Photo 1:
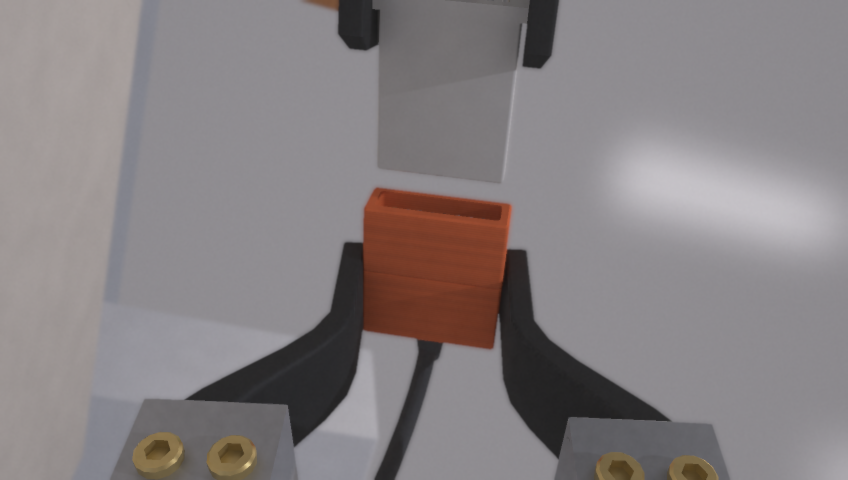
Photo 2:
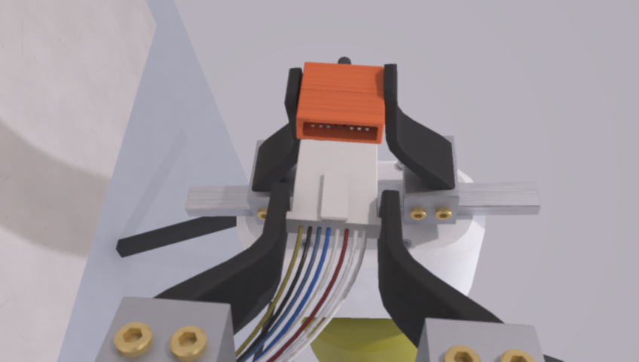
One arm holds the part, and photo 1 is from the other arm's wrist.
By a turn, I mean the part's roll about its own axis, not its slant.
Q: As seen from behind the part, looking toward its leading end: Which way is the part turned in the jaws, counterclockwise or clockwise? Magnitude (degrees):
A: 0°
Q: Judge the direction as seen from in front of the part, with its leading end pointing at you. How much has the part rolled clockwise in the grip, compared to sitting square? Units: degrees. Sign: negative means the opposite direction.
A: 0
